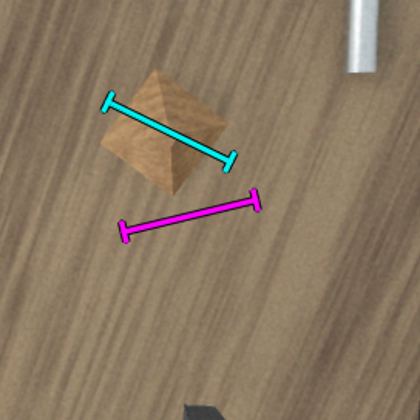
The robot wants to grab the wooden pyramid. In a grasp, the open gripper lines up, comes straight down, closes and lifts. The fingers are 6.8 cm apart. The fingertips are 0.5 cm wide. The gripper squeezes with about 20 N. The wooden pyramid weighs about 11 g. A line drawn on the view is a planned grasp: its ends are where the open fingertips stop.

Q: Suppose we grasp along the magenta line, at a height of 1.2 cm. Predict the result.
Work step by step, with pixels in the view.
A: Open fingertips: (123, 231) and (255, 200)
Way in: clear.
Between the pads: nothing. They close 2.4 cm to the side of it.
Answer: The fingers miss it, and close on air.
